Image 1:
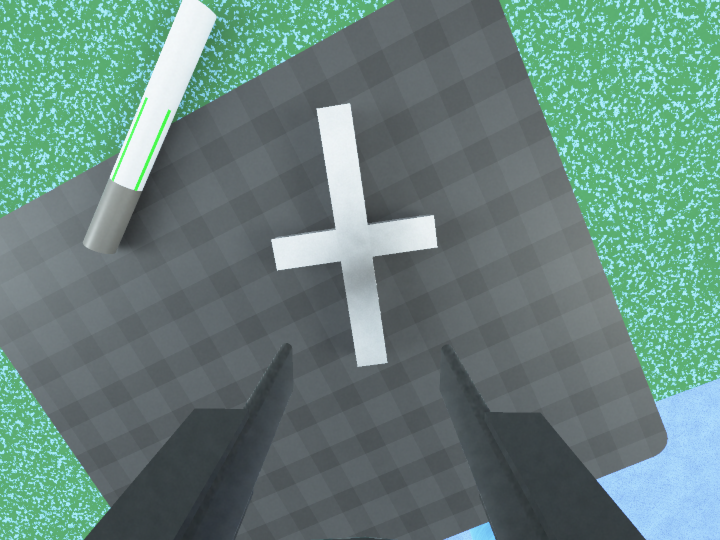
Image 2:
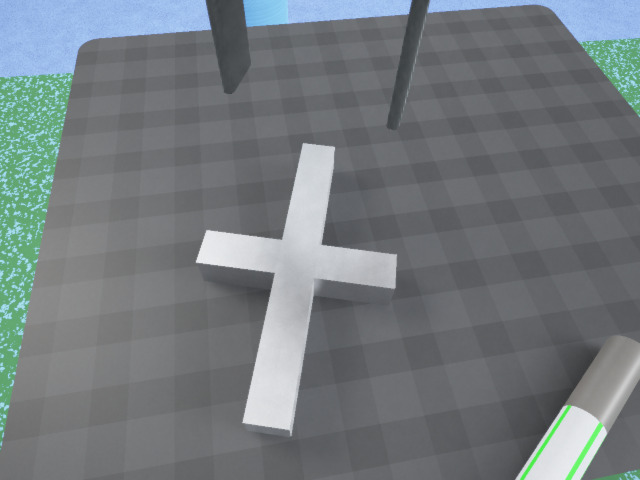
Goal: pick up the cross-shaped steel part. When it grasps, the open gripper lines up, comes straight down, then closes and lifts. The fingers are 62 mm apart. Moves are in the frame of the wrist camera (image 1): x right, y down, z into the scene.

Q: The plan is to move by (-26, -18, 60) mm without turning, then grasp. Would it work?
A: No.

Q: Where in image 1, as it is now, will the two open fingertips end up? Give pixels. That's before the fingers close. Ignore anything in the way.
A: (267, 308) and (373, 309)

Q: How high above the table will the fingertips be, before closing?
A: 6 mm

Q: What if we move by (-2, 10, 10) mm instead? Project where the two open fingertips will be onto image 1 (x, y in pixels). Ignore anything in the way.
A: (293, 383) and (430, 384)

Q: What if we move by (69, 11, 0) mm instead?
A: (456, 392) and (604, 394)

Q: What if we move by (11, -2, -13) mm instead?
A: (316, 369) and (476, 371)
